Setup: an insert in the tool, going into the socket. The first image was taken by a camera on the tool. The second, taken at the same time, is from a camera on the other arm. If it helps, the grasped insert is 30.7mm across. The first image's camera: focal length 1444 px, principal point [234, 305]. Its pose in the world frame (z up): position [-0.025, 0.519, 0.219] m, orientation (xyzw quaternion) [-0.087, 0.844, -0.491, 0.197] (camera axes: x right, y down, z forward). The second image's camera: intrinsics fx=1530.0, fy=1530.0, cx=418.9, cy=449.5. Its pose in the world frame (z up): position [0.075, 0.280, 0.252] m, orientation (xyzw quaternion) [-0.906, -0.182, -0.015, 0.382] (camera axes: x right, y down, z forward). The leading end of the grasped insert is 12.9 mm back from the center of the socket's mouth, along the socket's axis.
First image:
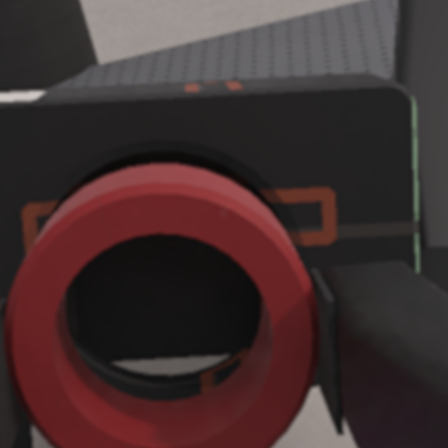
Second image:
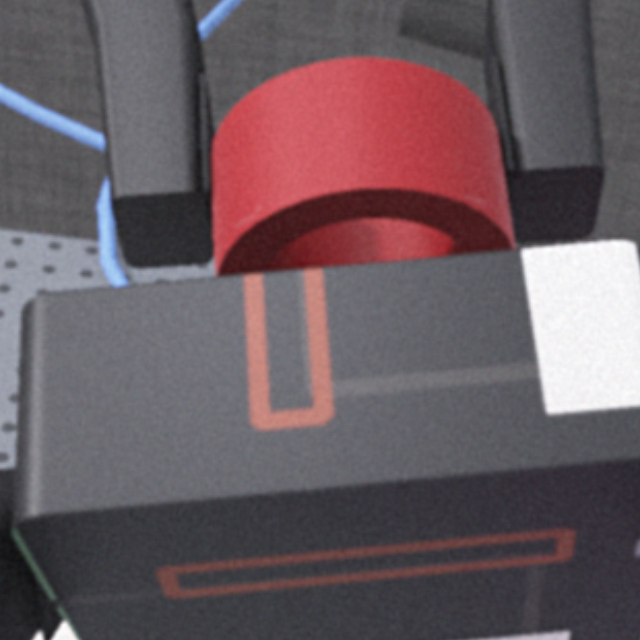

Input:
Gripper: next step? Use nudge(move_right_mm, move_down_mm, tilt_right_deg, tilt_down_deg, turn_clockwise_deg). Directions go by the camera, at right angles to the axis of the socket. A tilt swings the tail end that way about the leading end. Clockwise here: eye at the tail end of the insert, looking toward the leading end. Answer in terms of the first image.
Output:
nudge(0.0, 0.1, 0, 0, 0)
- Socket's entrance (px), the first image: [164, 284]
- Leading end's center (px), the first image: [163, 306]
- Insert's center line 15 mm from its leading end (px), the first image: [163, 337]
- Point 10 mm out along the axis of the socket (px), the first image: [164, 302]
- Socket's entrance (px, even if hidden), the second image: [377, 392]
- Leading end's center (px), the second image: [367, 283]
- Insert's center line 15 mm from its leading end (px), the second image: [356, 167]
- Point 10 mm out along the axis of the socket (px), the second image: [369, 307]
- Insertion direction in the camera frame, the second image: [0.09, 0.87, -0.48]
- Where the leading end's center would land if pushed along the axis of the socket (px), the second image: [377, 391]
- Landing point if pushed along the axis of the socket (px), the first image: [164, 283]
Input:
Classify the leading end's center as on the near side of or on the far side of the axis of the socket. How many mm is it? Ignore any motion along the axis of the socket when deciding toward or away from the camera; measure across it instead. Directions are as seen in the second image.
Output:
0 mm
